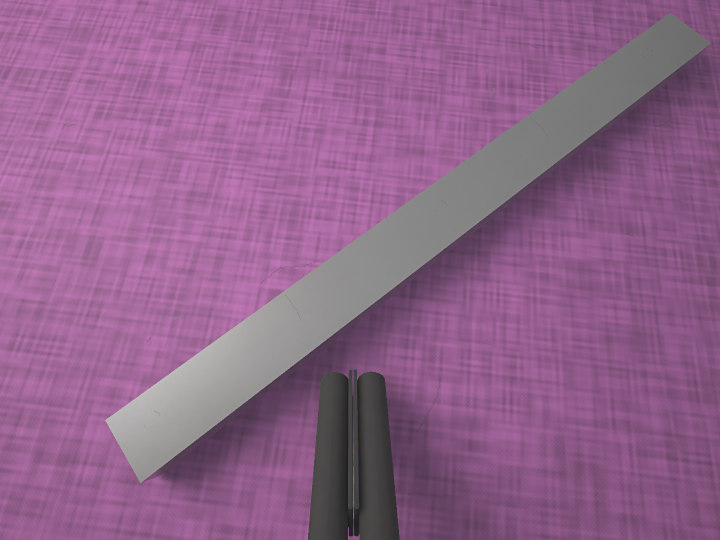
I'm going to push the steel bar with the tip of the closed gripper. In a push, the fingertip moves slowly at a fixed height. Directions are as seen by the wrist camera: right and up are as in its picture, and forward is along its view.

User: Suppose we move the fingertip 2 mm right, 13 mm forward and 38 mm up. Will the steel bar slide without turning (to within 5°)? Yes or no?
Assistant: No
